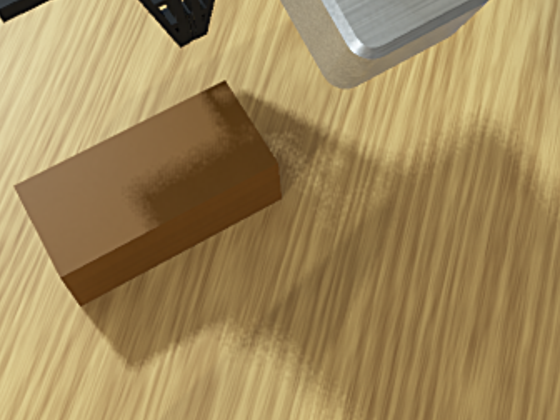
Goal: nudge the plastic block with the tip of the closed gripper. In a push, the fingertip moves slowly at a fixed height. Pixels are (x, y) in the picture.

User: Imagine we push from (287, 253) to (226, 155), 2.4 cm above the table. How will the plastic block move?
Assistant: It slides, and turns counterclockwise by about 20° (seen from above).
